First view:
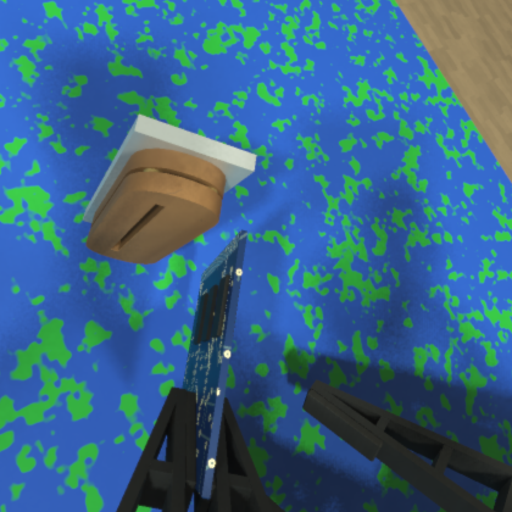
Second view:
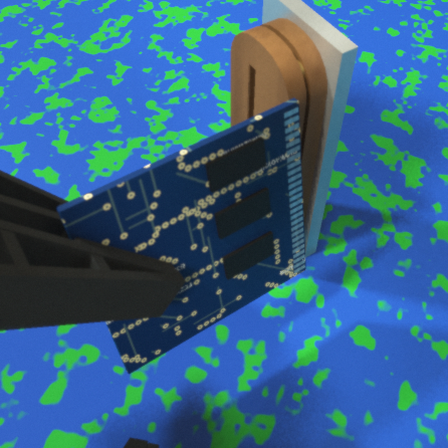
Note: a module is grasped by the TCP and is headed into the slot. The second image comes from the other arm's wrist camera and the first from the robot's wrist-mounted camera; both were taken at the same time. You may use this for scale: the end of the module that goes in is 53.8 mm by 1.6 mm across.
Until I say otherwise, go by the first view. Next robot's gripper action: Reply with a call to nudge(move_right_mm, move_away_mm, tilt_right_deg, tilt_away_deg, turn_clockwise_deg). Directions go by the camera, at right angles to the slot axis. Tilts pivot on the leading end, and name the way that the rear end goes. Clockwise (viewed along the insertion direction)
nudge(-25.5, 0.1, 0, -1, 11)
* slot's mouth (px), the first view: [133, 232]
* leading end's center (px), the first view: [221, 255]
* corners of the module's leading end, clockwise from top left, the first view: [240, 230], [246, 231], [207, 273], [202, 272]
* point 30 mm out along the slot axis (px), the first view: [105, 342]
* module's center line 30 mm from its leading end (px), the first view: [202, 369]
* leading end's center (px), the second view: [301, 194]
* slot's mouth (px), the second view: [249, 147]
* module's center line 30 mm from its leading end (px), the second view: [192, 252]
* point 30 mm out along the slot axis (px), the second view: [150, 193]
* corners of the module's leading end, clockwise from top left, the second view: [294, 100], [299, 103], [306, 267], [302, 264]
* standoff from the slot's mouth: 1.5 mm
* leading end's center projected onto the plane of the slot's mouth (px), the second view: [306, 191]
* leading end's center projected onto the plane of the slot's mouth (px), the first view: [221, 250]
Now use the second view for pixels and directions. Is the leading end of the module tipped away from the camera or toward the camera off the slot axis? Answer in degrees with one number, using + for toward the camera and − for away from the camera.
0
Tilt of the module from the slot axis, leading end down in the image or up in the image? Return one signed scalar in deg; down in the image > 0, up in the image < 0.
-1
